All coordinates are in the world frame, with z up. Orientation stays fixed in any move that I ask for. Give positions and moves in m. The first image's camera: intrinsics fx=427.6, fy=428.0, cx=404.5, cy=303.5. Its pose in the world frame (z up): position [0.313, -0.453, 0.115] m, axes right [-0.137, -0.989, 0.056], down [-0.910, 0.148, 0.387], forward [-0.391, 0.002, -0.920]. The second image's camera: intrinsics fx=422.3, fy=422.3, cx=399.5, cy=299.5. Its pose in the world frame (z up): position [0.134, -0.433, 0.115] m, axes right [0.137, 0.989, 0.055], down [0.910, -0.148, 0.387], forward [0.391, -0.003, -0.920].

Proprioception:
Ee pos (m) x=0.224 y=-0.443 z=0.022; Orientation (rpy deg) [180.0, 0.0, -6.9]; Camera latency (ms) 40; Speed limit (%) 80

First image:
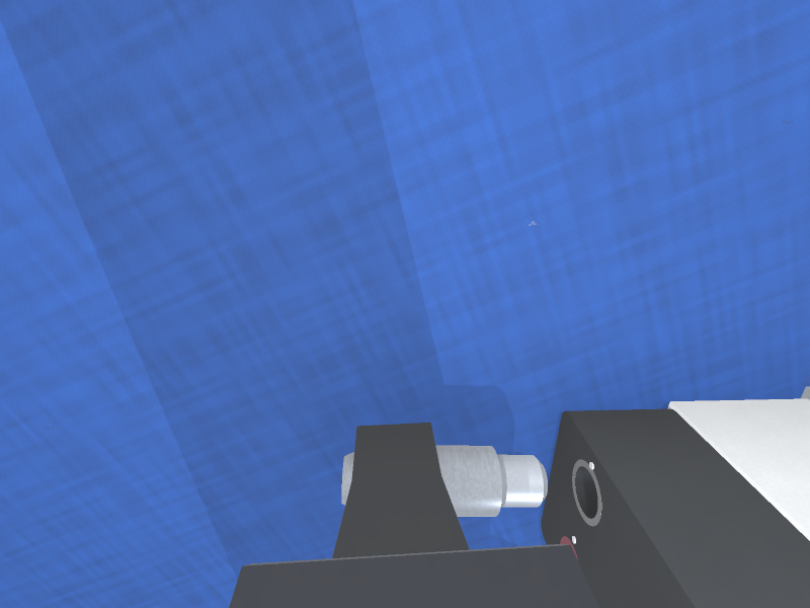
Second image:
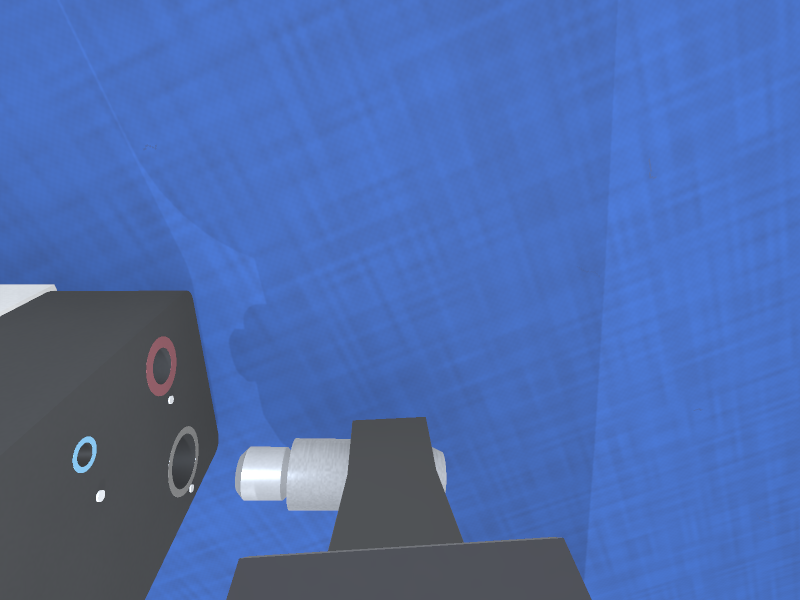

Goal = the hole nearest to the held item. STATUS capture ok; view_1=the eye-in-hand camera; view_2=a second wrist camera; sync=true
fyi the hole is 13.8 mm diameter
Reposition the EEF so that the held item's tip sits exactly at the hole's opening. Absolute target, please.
x=0.217 y=-0.456 z=0.022
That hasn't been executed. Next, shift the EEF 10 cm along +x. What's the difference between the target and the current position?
x=0.100 y=0.000 z=0.000
